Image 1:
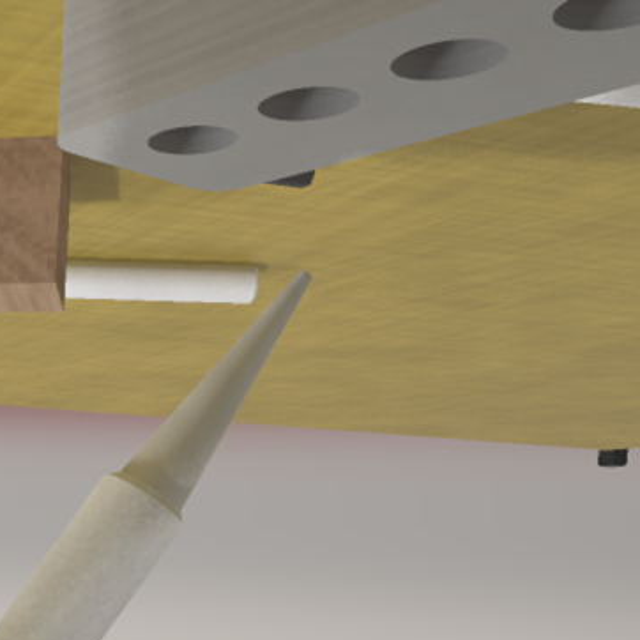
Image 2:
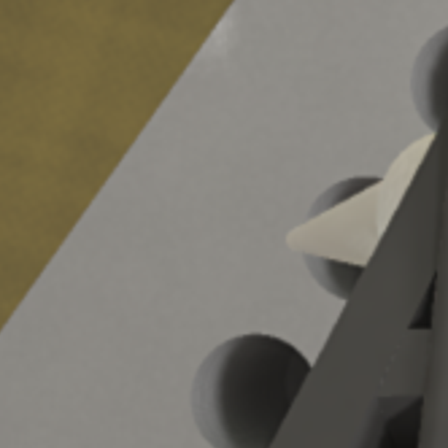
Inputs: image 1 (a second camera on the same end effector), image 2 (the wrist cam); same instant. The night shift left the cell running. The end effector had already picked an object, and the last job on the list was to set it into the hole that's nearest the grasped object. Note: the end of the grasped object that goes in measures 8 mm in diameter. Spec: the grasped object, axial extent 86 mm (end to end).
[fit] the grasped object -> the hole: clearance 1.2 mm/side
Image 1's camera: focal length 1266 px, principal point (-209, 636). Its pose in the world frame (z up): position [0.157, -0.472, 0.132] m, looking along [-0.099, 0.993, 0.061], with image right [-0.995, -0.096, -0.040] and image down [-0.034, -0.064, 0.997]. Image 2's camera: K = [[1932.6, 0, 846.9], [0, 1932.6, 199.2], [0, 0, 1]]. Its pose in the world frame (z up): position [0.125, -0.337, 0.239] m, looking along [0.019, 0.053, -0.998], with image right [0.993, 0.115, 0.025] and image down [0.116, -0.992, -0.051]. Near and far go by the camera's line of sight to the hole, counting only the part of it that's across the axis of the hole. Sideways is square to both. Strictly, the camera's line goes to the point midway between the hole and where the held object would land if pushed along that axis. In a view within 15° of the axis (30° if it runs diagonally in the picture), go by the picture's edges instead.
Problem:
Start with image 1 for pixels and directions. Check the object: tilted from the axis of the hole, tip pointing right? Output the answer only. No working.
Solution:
Yes
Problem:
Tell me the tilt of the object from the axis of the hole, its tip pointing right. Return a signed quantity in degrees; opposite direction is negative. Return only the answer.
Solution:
31
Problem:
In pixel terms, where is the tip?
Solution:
(306, 274)
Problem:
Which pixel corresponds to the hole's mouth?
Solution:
(308, 104)
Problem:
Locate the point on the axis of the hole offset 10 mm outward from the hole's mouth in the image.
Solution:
(302, 197)
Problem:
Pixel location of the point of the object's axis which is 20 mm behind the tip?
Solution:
(197, 426)
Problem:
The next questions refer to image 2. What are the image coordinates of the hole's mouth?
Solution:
(365, 239)
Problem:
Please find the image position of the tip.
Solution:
(297, 239)
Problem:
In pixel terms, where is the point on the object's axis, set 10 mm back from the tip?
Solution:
(344, 233)
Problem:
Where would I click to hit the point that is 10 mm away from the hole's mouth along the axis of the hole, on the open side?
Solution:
(335, 235)
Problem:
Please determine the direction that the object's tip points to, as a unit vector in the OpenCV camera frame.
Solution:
[-0.56, 0.06, 0.83]
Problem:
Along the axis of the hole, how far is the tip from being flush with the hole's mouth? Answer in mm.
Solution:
18.4 mm
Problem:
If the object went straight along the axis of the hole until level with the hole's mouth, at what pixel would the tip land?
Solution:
(355, 246)
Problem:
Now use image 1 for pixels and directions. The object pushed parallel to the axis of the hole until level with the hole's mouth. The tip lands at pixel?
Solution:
(317, 102)
